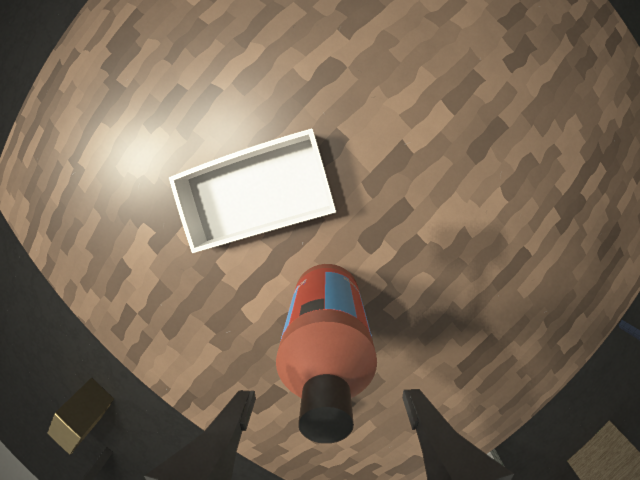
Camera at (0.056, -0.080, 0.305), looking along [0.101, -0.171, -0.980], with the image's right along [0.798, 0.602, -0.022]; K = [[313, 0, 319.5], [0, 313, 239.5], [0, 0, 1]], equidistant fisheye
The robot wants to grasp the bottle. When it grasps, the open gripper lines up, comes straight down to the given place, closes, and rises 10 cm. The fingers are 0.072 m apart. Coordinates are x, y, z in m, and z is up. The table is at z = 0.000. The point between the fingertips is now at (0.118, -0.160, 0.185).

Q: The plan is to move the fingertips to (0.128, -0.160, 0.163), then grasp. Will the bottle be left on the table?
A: Yes

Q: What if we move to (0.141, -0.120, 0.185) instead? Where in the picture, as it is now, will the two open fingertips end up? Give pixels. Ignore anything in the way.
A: (344, 368) and (487, 356)

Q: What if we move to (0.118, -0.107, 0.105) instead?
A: (323, 268) and (427, 266)

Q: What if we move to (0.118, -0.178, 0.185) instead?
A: (238, 413) and (378, 415)
